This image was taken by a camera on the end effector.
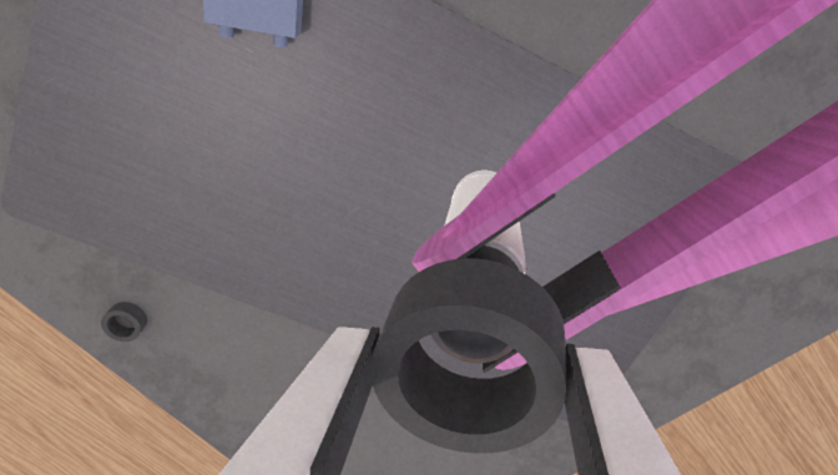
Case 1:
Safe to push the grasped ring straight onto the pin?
Not yet. Swing the grasped ring's rear end 4.4° to the right and 13.3° nearer to the camera, pivoting on its leading end. Shift the grasped ring 0.3 cm further from the camera. Then guide it straight on.
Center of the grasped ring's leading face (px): [476, 331]
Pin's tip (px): [476, 322]
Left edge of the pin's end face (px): [435, 319]
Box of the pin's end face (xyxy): [435, 284, 516, 359]
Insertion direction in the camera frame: [0.06, -0.27, 0.96]
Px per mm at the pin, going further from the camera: 4.9
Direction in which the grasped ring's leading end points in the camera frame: [0.14, -0.47, 0.87]
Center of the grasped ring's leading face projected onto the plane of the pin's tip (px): [477, 307]
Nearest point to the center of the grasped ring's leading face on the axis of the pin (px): [474, 348]
